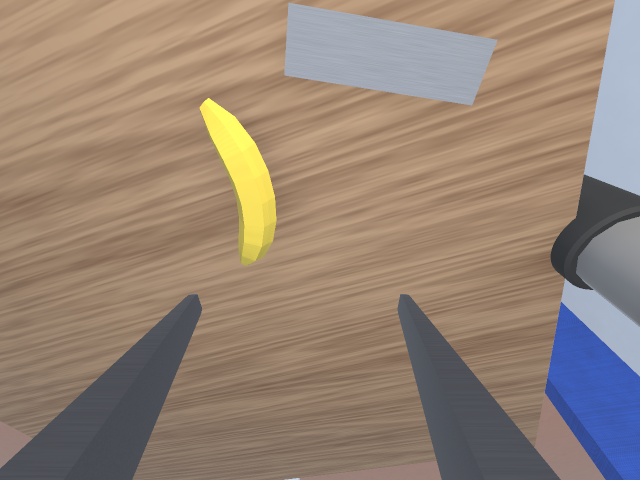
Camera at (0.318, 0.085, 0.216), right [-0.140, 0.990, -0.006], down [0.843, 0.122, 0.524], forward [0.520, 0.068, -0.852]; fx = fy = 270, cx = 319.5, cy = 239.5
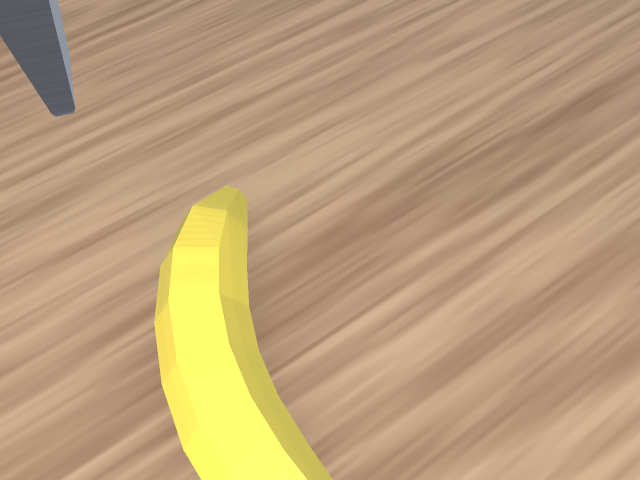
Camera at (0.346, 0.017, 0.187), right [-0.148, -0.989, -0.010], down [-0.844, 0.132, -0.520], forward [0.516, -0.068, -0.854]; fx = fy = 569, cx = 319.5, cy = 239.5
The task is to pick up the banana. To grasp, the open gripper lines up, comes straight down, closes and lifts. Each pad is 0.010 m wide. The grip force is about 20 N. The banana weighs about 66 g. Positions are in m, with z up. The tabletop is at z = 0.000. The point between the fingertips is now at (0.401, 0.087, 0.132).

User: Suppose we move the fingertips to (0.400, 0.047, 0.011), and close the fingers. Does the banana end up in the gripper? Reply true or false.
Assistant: true

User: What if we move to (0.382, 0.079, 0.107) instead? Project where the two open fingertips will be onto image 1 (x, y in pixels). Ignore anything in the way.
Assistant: (198, 232) and (381, 231)

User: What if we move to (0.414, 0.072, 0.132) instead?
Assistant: (167, 319) and (356, 319)

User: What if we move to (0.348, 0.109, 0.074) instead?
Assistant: (276, 151) and (442, 150)

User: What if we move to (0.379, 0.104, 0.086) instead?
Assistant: (261, 214) and (420, 213)

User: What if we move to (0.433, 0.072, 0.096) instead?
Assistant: (201, 295) and (343, 295)

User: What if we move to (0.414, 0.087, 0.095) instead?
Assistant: (226, 272) and (376, 272)

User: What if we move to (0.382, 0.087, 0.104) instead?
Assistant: (217, 230) and (395, 229)

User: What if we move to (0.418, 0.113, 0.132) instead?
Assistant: (259, 334) and (441, 334)
